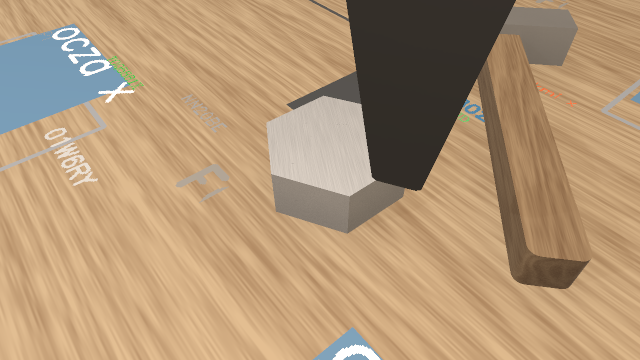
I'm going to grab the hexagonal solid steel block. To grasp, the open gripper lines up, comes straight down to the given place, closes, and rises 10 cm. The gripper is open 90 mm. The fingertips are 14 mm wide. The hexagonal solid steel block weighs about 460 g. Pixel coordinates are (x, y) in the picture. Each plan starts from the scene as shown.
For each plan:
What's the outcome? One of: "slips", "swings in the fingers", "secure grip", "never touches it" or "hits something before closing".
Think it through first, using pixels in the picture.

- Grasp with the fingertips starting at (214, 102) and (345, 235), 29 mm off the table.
Way in: clear.
Between the pads: nothing. They close 6 mm short of it.
Answer: never touches it

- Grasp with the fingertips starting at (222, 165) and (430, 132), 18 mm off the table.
Way in: clear.
The fingers overlap it by 5 mm from their tips.
Width at the pads: 56 mm
Once gripped, the pads press on it head-on.
Weight: about 460 g
Center of mass: (334, 159), 0 mm horizontally from the middle of where it's gripped
The pads can hold that.
Answer: secure grip
